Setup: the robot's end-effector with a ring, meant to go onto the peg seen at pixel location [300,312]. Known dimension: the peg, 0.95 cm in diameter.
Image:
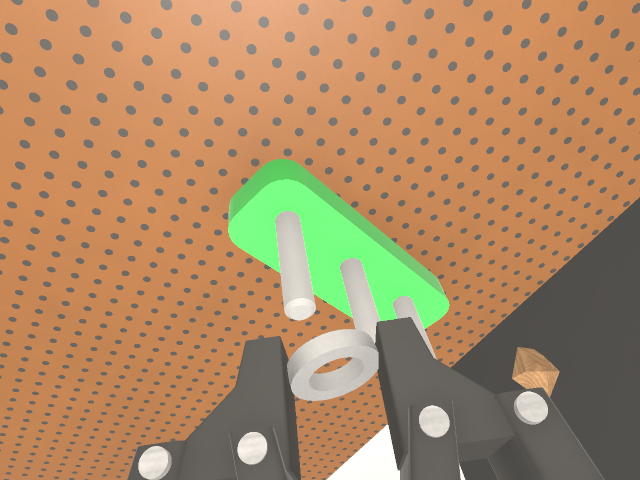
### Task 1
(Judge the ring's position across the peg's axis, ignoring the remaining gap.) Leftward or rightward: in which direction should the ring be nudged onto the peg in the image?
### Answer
Leftward
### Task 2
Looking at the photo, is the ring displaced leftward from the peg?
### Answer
No
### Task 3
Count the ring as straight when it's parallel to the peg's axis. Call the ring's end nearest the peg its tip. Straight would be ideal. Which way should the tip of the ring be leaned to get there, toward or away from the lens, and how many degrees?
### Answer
Away from the lens, 5°
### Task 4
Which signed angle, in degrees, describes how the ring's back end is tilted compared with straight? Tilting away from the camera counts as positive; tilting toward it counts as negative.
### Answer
+5°
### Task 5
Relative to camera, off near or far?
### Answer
Near
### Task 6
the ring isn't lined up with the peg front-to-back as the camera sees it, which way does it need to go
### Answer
back, away from the camera
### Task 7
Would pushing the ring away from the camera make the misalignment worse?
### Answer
No
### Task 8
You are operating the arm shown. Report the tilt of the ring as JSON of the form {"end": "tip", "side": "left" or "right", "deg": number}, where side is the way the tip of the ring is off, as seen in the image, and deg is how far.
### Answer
{"end": "tip", "side": "left", "deg": 9}
